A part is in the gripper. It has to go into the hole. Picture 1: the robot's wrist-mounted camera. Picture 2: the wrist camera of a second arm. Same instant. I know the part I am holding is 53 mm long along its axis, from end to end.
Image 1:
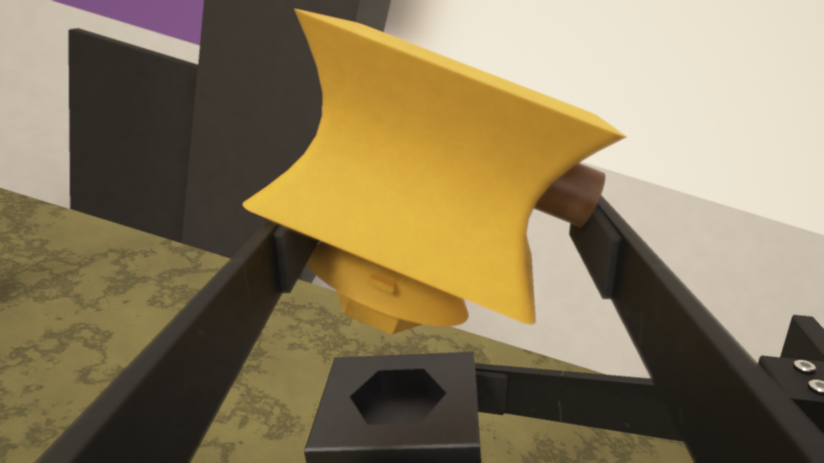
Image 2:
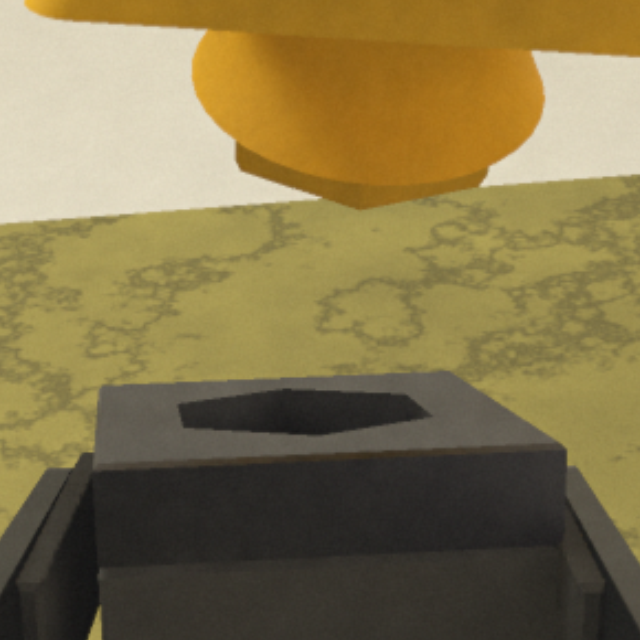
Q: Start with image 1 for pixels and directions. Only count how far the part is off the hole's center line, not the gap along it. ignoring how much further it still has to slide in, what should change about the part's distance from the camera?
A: make it closer
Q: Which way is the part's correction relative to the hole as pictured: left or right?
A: Right
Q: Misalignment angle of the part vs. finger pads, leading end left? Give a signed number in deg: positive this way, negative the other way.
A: 20
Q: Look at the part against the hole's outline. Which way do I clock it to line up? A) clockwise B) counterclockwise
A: B
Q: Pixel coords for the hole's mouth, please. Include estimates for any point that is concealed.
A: (397, 394)
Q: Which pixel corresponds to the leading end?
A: (378, 307)
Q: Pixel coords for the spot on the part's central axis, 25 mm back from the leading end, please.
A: (416, 204)
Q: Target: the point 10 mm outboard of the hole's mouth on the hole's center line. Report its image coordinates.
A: (392, 356)
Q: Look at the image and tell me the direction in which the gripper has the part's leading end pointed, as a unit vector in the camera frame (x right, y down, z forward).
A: [-0.34, 0.88, 0.33]
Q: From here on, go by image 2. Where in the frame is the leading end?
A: (358, 149)
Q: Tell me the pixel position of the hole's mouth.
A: (300, 410)
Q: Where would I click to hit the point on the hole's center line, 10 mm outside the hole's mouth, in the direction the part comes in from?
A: (298, 280)
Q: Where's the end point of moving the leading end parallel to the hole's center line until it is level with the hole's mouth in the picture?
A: (359, 401)
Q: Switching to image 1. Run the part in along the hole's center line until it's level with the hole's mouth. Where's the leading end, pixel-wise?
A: (387, 381)
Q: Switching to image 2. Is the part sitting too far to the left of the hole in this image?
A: No
